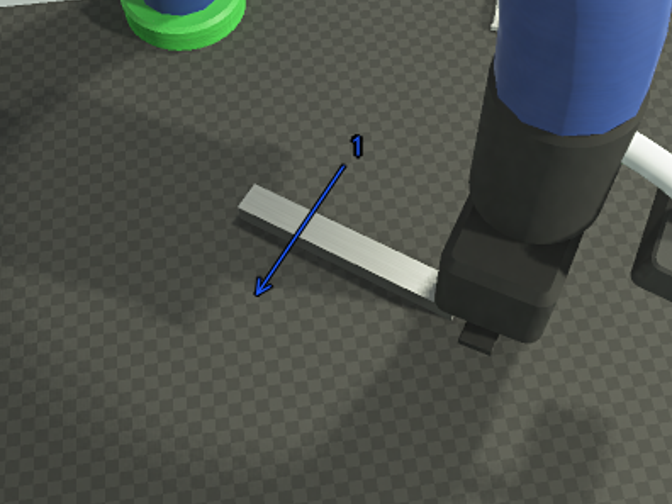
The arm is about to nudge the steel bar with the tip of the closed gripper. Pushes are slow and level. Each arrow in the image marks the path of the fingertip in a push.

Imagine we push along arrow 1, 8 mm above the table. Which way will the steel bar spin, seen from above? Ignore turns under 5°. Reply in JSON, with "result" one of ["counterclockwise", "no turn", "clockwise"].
{"result": "counterclockwise"}

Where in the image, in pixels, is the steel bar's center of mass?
(350, 250)

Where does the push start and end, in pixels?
From (343, 166) to (257, 293)
